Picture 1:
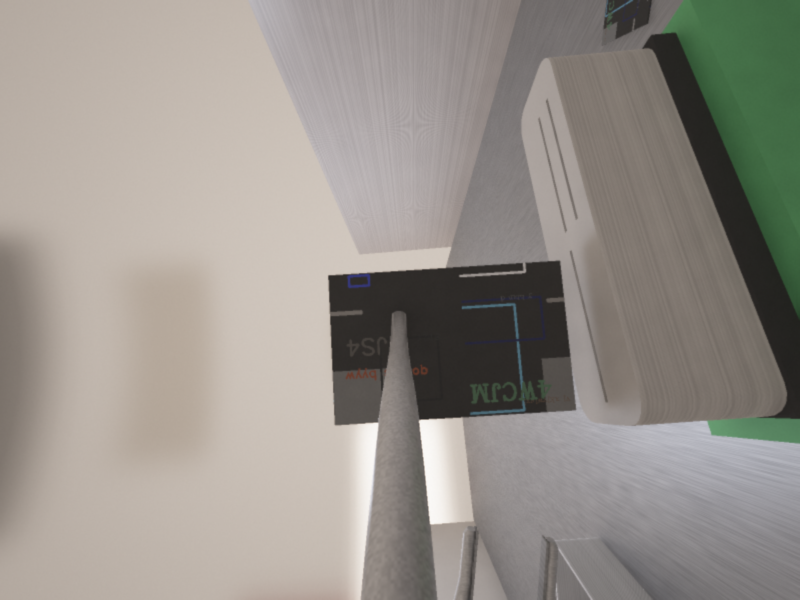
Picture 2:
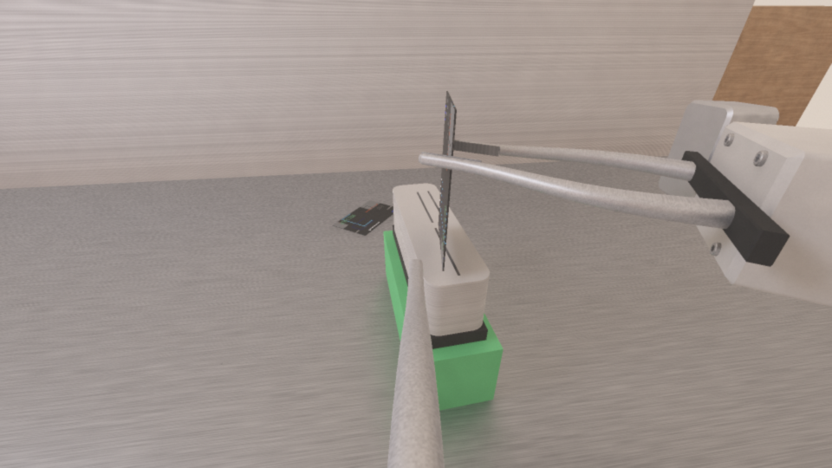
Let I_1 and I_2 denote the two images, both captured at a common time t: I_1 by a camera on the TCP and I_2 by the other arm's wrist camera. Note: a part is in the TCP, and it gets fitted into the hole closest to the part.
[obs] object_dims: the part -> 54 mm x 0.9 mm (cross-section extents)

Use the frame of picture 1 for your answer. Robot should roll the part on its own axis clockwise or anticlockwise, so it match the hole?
anticlockwise

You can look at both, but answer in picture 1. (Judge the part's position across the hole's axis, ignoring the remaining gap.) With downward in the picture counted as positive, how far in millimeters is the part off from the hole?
+4 mm

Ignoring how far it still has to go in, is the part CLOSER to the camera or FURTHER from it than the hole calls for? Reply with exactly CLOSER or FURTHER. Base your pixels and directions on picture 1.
FURTHER

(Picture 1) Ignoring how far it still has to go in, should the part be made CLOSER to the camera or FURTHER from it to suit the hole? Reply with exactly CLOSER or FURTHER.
CLOSER

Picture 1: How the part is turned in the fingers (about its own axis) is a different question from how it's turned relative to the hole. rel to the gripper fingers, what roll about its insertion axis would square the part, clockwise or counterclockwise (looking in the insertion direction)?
clockwise

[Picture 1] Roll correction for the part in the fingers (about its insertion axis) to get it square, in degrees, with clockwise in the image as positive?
26.0°

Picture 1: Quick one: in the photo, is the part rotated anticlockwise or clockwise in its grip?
It's rotated anticlockwise in its grip.
